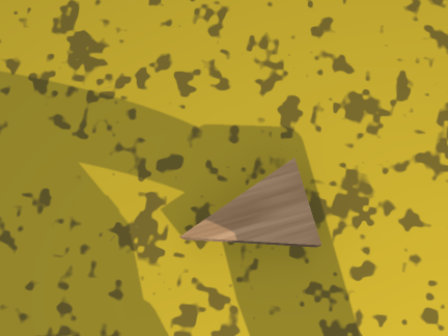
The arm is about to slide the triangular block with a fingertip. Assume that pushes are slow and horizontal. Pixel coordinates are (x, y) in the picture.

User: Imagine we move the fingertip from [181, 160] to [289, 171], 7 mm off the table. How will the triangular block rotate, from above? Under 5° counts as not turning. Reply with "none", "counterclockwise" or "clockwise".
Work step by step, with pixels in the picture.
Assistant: In the picture, it goes mostly right.
The center of mass is at [264, 214].
The push's line passes above the center of mass.
Pushing right, above the center of mass, turns it clockwise.
Answer: clockwise
